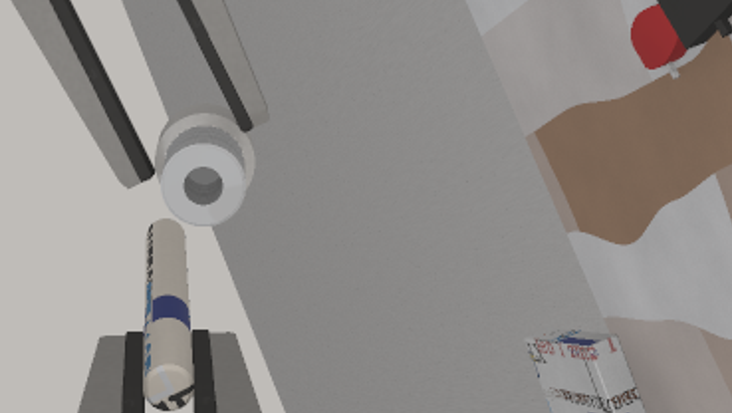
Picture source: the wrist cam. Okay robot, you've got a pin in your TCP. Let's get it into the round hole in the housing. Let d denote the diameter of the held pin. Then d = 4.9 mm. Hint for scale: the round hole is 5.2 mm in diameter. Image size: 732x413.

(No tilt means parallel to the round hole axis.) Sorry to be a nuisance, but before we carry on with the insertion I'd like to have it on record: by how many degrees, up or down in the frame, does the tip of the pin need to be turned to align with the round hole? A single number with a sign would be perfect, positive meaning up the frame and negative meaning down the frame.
-4°

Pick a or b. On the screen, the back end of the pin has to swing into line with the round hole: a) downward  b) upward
b

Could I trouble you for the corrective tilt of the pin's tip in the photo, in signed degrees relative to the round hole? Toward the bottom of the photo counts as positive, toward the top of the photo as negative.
+4°

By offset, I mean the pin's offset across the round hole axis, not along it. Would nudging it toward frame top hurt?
No

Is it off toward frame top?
No

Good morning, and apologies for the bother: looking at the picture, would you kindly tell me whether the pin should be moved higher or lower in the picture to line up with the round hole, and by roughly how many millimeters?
Higher, by 4.8 mm

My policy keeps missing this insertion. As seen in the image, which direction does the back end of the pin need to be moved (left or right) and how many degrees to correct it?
Left, 3 degrees

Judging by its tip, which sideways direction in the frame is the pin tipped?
Left

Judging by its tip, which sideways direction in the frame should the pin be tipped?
Right

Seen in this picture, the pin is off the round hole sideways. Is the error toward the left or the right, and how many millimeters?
Toward the left, 4.7 mm
